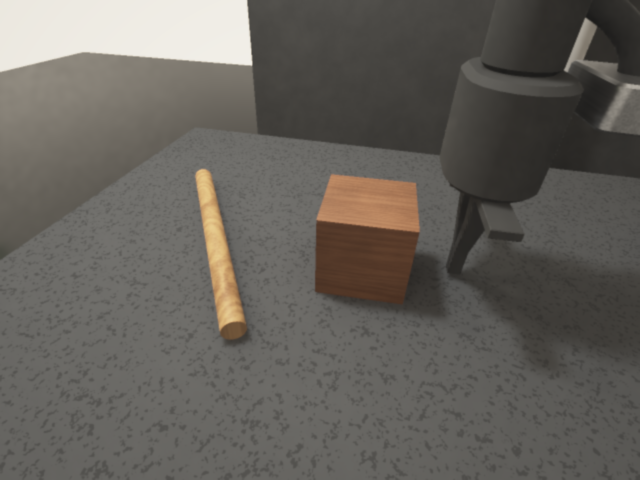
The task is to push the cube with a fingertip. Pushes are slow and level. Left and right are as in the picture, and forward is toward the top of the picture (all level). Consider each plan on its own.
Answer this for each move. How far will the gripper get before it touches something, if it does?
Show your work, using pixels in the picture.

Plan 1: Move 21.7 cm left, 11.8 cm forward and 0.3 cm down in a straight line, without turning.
Path of the gripper's tip: [452, 269] to [214, 193]
Height above the table: 0.4 cm to 0.1 cm
After 3.4 cm, a finger hits the cube at [416, 198].
Answer: About 3.4 cm

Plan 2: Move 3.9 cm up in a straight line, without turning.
Path of the gripper's tip: [452, 269] to [465, 230]
Height above the table: 0.4 cm to 4.3 cm
Nothing is in the way.
Answer: All the way

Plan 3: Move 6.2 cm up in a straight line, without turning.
Path of the gripper's tip: [452, 269] to [474, 203]
Height above the table: 0.4 cm to 6.6 cm
Nothing is in the way.
Answer: All the way

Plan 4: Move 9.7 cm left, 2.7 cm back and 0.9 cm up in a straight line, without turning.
Path of the gripper's tip: [452, 269] to [332, 283]
Height above the table: 0.4 cm to 1.3 cm
After 3.7 cm, a finger hits the cube at [417, 219].
Answer: About 3.7 cm

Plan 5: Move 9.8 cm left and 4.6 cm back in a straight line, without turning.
Path of the gripper's tip: [452, 269] to [330, 311]
Height above the table: 0.4 cm to 0.4 cm
After 4.0 cm, a finger hits the cube at [418, 225].
Answer: About 4.0 cm
